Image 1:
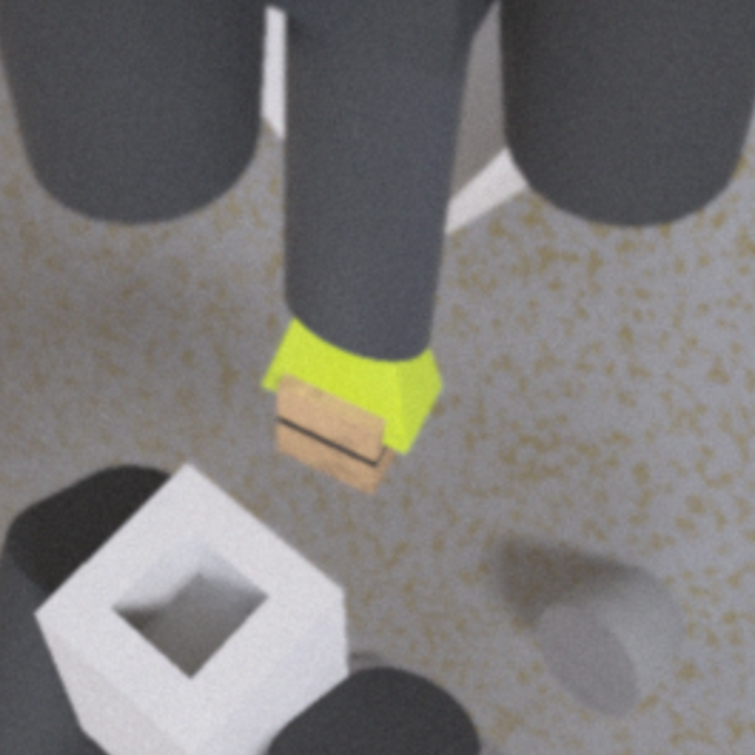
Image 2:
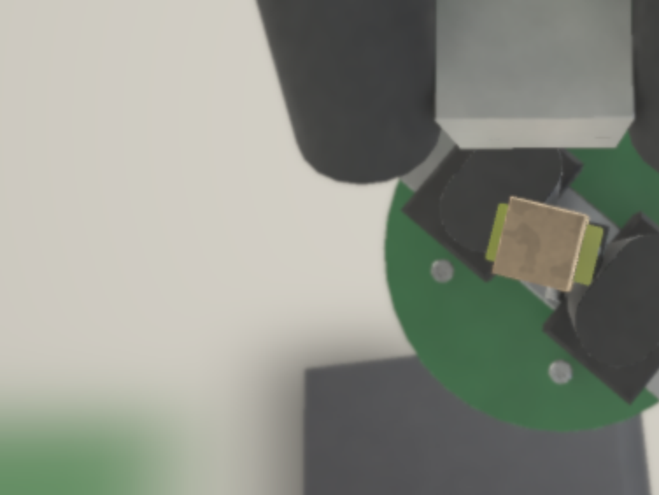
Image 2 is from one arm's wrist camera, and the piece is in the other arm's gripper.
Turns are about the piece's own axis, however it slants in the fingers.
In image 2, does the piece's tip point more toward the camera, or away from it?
Toward
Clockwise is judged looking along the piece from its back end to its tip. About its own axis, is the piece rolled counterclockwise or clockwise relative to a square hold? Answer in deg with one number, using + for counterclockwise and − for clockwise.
-26
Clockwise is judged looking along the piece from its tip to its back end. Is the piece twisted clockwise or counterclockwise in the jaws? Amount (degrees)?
Counterclockwise, 26 degrees
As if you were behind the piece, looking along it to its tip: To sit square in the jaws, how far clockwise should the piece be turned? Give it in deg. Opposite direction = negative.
-26
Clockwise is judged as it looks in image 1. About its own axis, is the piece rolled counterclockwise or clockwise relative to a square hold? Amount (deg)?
Clockwise, 26 degrees
